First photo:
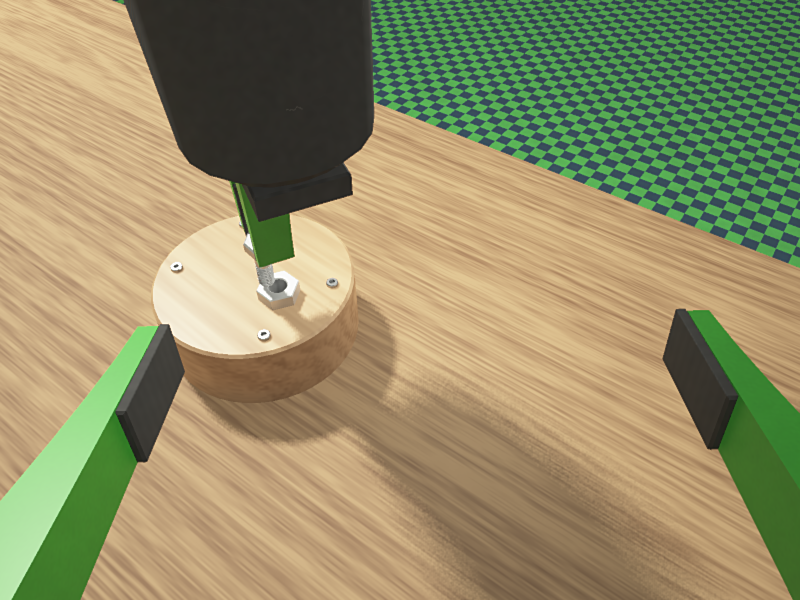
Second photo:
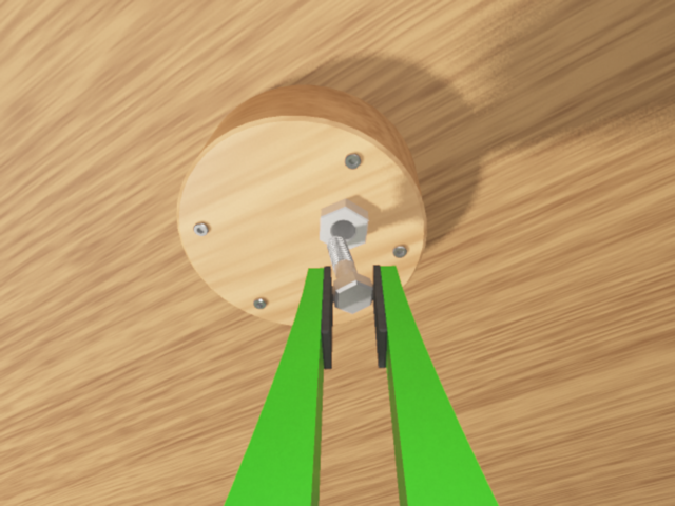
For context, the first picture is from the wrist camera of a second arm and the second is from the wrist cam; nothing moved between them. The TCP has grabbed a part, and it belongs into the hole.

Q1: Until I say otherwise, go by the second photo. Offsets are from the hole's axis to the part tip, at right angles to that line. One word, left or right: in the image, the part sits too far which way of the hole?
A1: left
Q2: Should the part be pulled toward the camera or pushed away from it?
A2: pulled
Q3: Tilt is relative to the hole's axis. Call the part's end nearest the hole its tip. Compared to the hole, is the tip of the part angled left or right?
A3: Left.
